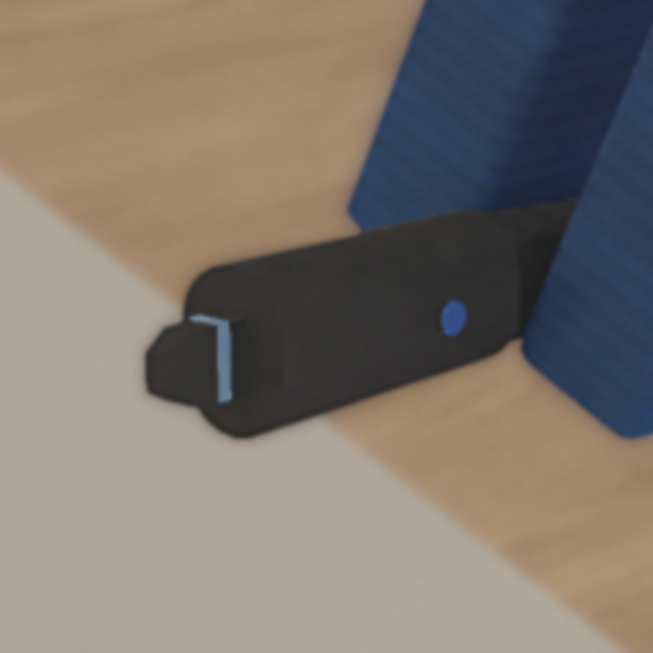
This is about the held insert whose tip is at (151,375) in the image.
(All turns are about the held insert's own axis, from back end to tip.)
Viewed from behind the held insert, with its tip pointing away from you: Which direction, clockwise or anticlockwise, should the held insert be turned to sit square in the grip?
anticlockwise

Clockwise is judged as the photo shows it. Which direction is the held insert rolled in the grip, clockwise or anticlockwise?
anticlockwise

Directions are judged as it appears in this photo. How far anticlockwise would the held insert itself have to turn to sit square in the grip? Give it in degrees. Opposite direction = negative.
-25.3

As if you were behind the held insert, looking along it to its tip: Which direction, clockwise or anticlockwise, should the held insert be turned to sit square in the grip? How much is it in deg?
anticlockwise, 25.3 degrees
